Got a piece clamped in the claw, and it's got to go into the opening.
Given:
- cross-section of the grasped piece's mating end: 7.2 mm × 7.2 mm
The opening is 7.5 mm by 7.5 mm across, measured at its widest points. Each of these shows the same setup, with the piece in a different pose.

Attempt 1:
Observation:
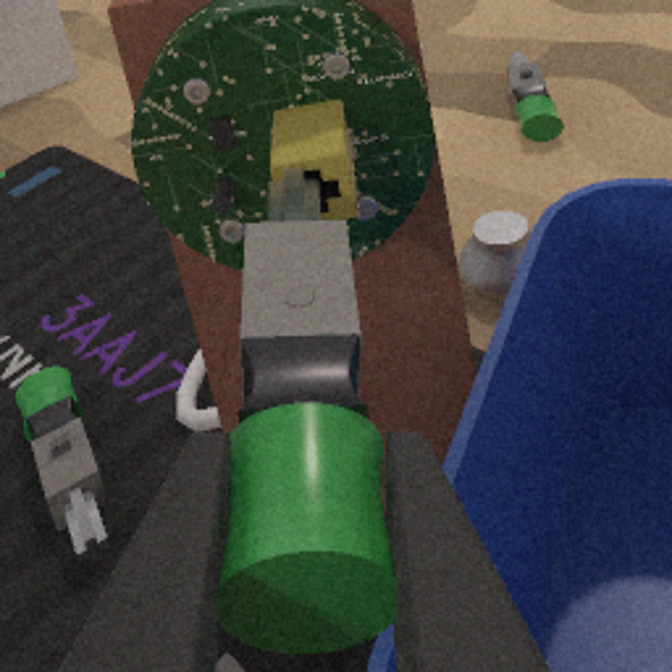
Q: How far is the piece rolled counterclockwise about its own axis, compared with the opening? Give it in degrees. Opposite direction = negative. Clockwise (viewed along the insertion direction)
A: -11

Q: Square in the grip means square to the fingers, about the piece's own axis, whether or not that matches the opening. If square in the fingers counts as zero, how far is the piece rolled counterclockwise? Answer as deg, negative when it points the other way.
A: 0

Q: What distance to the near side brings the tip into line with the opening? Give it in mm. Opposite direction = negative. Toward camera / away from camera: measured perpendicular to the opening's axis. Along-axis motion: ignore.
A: -1.1

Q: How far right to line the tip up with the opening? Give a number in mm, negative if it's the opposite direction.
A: 3.1

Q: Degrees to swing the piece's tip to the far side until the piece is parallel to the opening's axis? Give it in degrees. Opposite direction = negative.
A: 1

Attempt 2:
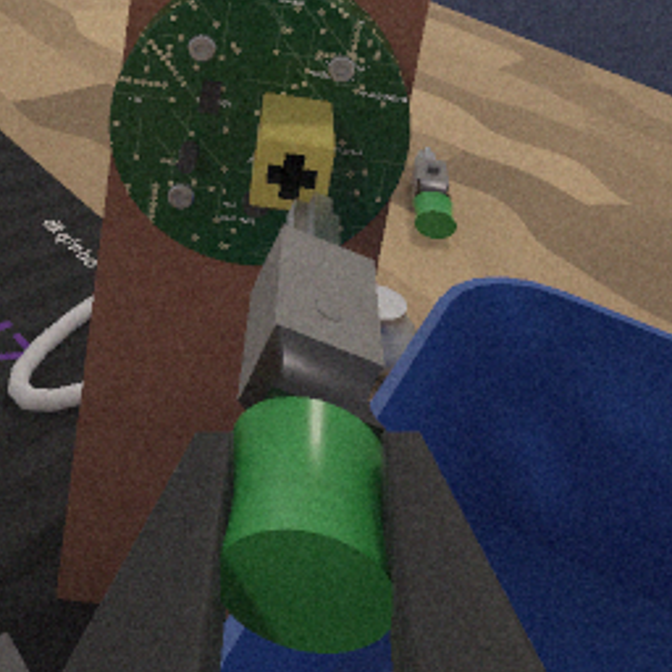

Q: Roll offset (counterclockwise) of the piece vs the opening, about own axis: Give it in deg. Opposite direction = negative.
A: -14

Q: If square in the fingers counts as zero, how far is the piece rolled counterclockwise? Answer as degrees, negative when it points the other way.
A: -24

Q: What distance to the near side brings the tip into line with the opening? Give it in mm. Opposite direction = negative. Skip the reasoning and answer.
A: 5.1

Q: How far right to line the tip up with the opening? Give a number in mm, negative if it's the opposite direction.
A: -3.4

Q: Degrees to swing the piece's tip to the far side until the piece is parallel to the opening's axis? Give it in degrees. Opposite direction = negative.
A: 0

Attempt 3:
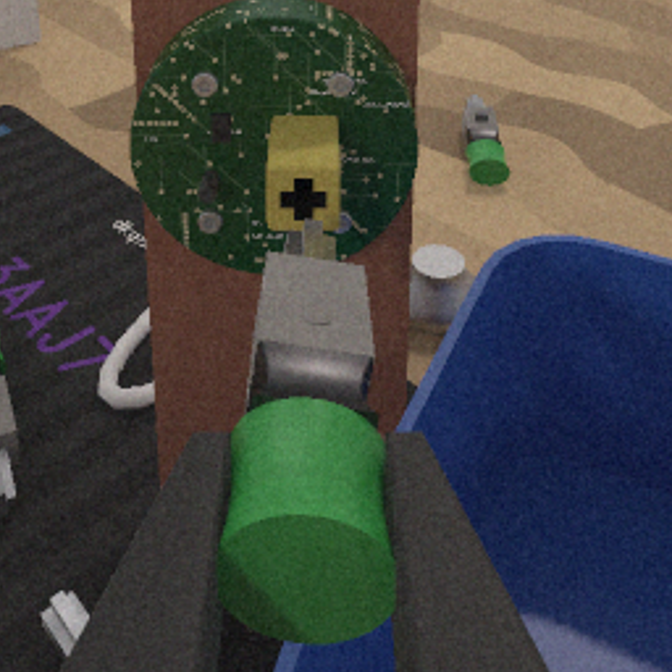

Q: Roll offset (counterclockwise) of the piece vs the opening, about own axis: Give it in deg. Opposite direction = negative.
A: -9

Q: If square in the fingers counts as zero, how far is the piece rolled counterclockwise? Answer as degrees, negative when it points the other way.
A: -9

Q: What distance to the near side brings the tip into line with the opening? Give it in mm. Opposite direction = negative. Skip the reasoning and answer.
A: 2.3

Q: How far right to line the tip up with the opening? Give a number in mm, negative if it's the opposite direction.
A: -1.1

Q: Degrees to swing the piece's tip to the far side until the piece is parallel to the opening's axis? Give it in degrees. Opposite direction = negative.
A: -9

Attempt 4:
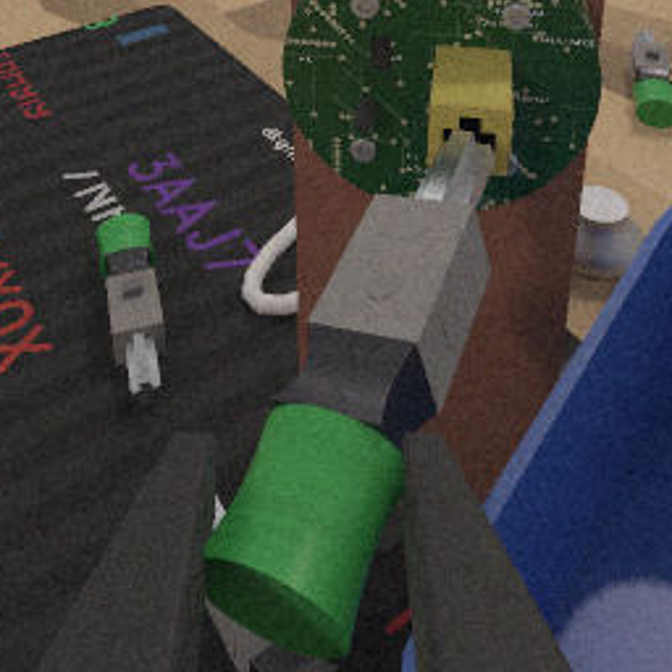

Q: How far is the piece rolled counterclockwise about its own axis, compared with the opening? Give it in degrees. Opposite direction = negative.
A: 14

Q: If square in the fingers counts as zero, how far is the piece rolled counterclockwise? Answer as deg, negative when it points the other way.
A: 17

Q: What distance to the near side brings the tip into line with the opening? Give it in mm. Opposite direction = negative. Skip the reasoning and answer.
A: -0.1

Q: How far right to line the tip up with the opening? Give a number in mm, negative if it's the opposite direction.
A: 0.0

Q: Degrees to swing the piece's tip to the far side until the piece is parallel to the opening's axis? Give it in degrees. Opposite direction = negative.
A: 8

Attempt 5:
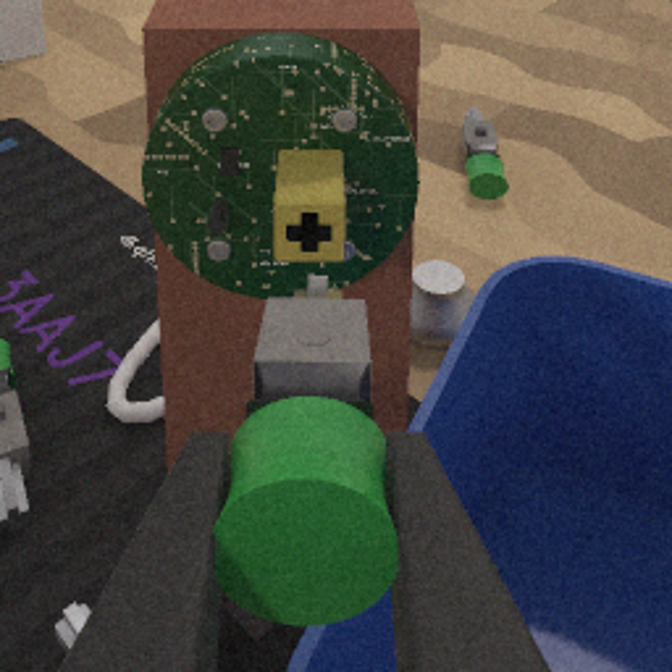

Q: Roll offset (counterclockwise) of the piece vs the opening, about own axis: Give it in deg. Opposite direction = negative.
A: 0

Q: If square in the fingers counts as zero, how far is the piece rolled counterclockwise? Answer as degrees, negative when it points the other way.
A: 0

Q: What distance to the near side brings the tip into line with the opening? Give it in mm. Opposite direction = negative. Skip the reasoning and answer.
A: 1.7

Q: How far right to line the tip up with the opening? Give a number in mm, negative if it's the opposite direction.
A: -1.4

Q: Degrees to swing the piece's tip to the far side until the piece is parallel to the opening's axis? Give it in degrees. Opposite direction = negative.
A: -20

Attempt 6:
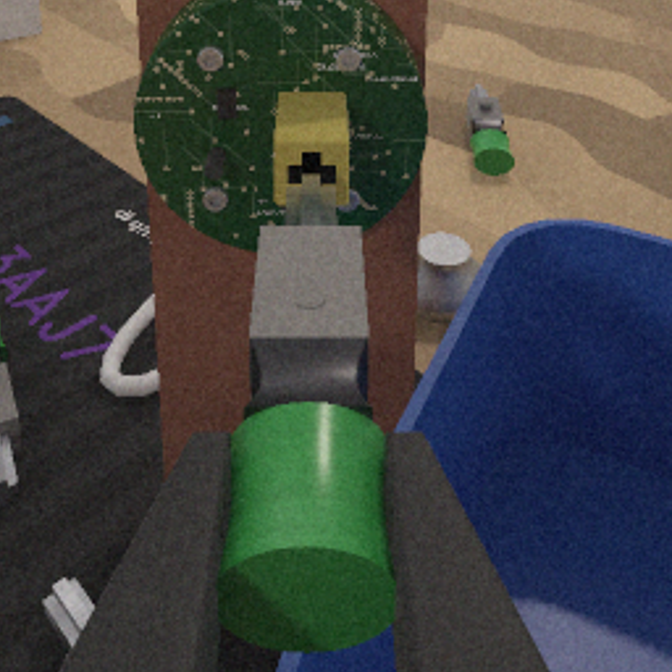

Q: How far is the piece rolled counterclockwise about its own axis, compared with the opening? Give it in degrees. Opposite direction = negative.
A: 0

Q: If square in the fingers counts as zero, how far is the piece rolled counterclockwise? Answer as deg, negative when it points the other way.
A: 0

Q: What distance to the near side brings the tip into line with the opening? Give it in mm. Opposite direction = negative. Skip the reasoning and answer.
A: 0.0

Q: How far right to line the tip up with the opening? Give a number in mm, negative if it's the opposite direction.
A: 0.0

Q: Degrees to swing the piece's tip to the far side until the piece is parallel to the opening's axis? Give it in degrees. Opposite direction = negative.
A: 0

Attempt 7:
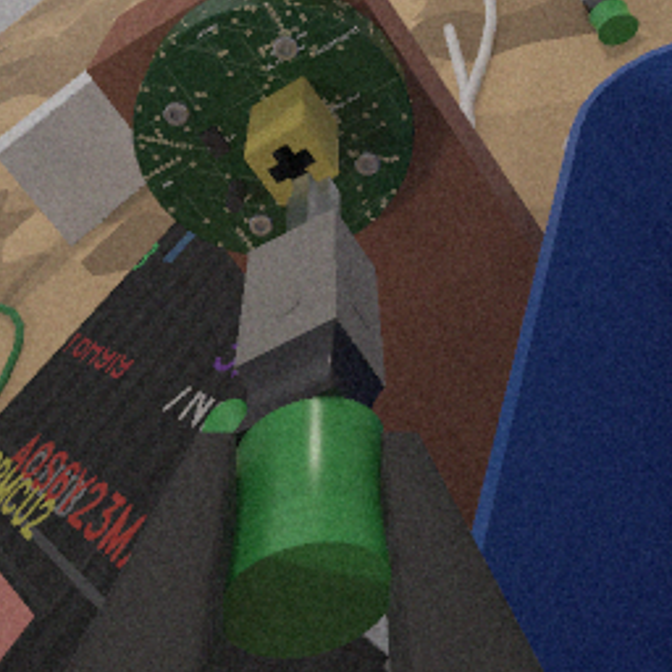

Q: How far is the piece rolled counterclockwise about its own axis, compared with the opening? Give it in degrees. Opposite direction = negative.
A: -2

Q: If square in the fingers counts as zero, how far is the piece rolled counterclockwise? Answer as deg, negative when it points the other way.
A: 31

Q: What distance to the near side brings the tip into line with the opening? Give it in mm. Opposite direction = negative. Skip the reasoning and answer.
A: -2.2

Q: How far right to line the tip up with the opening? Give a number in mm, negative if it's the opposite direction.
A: -3.5

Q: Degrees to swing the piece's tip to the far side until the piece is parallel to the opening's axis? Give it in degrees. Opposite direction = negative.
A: 0

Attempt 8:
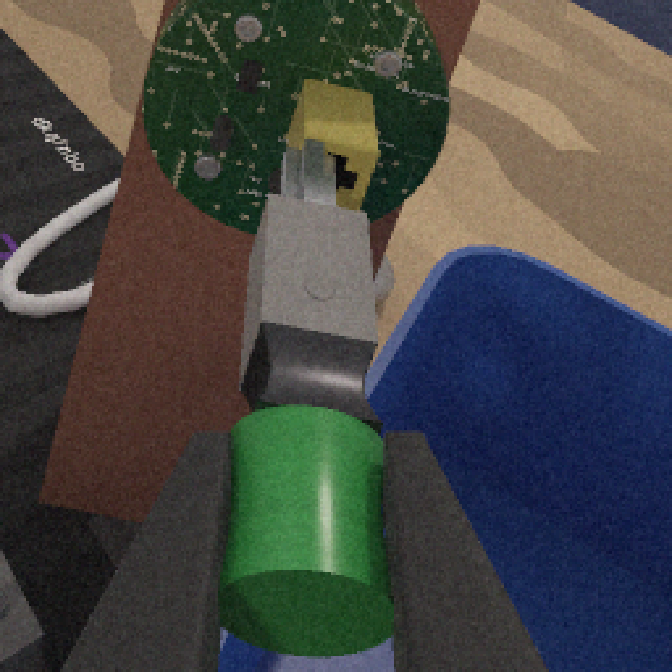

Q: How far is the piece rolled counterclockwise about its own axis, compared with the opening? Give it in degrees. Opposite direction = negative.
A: 1

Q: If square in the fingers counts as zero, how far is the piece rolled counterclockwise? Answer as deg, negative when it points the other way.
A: -15

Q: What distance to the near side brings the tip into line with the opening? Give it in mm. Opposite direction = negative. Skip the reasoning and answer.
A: -3.3

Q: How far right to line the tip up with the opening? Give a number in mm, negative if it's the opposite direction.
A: 3.4

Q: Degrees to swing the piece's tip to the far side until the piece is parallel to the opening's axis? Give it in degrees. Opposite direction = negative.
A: 4
